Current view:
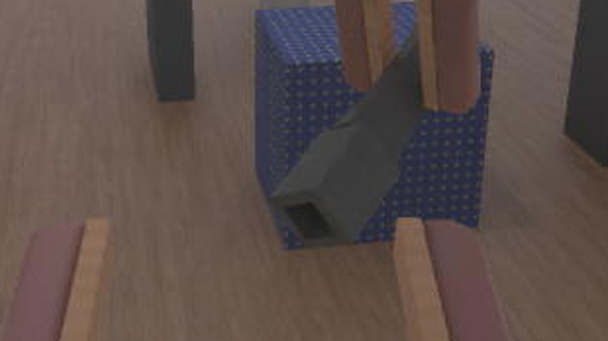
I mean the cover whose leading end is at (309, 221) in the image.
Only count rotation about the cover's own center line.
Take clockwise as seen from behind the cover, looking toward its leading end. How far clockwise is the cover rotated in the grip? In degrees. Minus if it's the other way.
30

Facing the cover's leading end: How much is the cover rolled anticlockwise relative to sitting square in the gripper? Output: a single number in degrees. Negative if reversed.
30
